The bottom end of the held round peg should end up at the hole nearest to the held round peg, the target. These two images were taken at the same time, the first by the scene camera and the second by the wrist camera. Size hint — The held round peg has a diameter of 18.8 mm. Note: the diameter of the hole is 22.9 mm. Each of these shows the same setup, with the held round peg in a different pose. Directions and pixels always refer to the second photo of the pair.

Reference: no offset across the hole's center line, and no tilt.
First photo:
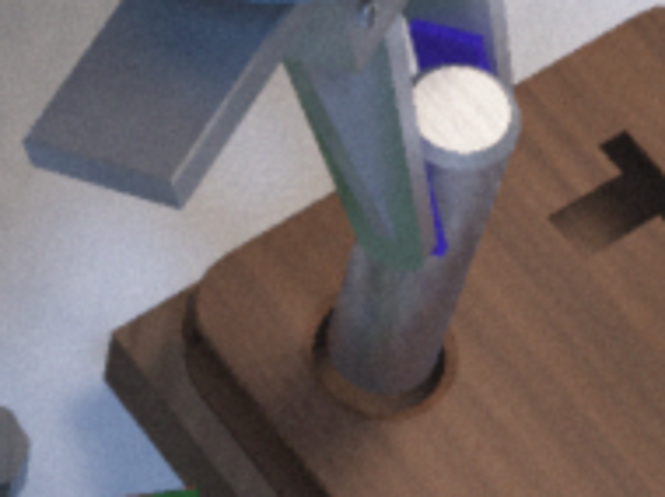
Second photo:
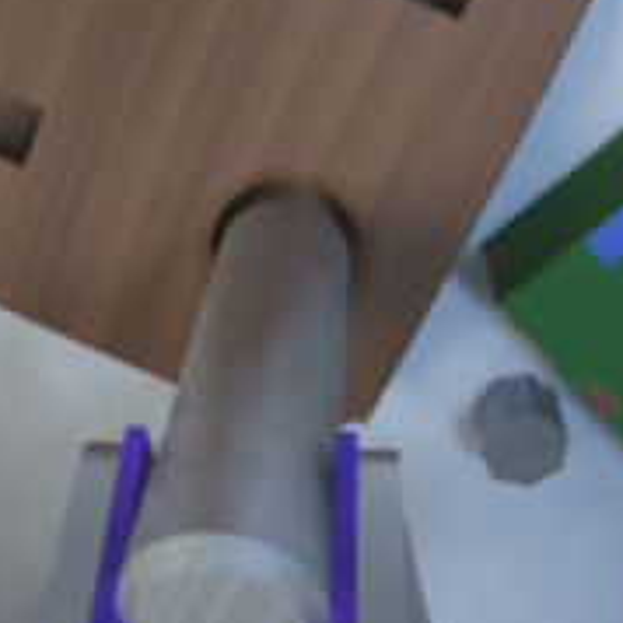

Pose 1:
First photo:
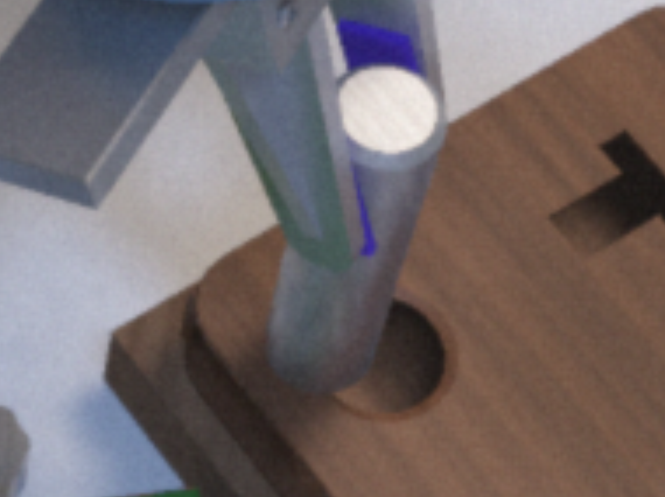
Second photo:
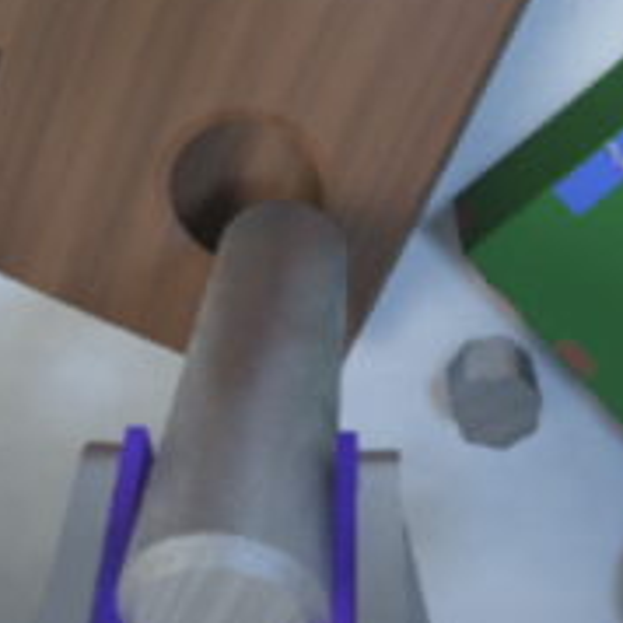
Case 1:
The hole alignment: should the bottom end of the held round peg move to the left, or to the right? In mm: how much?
Left, 7.6 mm
